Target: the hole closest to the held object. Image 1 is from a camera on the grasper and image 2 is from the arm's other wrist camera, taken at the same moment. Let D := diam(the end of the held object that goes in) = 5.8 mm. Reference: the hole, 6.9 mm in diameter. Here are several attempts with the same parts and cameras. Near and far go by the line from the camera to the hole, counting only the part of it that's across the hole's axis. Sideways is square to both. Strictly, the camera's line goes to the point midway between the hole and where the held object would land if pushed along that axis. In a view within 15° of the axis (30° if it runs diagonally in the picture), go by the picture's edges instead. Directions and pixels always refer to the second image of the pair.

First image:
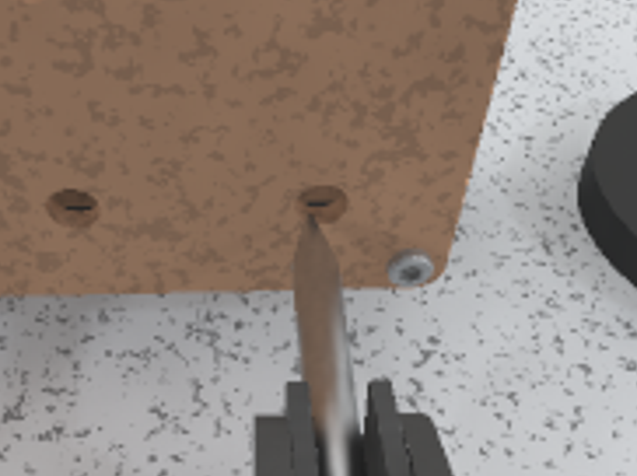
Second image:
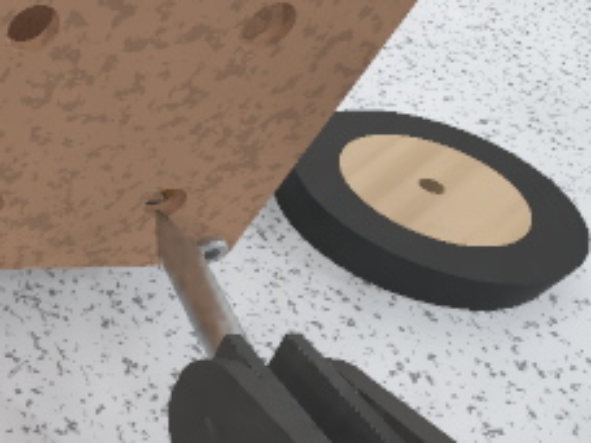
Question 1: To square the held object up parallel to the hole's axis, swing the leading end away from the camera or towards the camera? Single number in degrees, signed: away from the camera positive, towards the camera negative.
0

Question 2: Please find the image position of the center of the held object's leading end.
(157, 211)

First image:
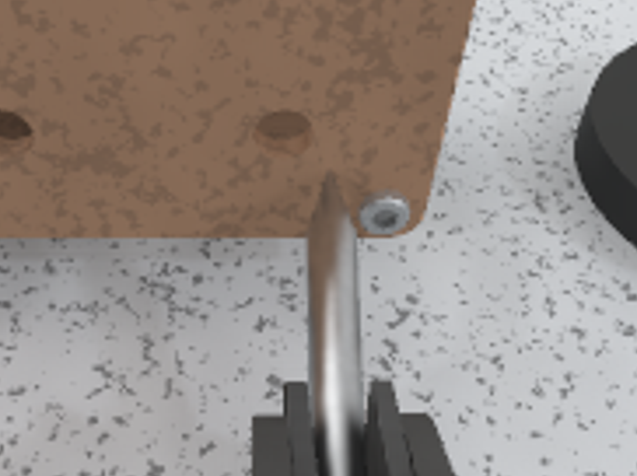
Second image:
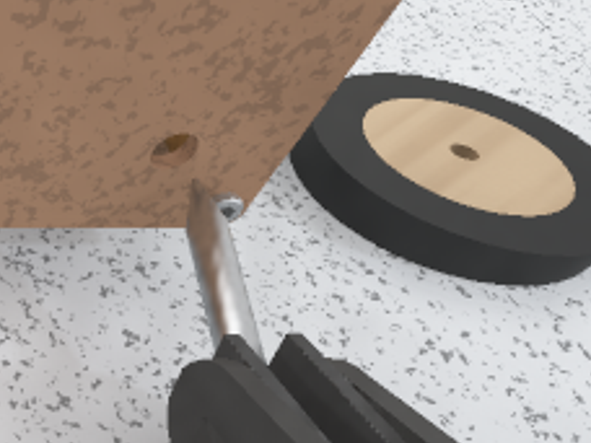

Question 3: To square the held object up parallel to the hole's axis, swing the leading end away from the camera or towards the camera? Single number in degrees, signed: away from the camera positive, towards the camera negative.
10

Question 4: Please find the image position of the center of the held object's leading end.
(194, 179)

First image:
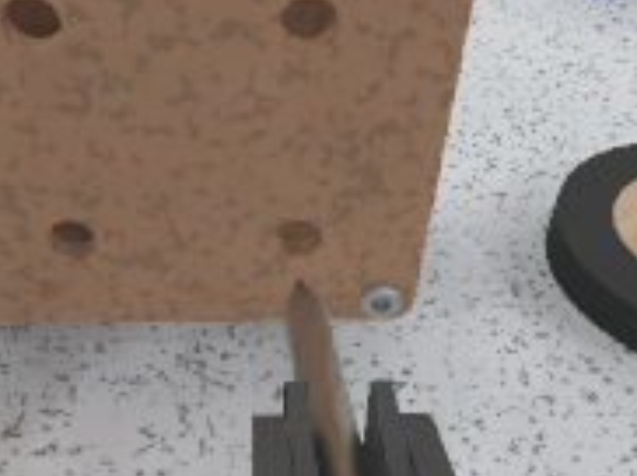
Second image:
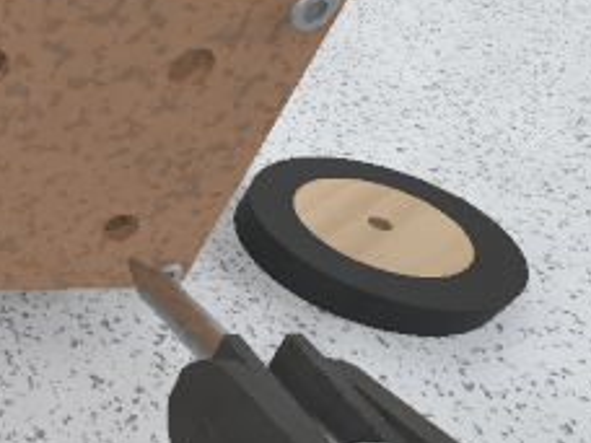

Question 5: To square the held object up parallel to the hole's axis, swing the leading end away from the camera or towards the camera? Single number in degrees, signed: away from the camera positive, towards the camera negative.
-10

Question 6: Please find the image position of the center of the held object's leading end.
(129, 260)
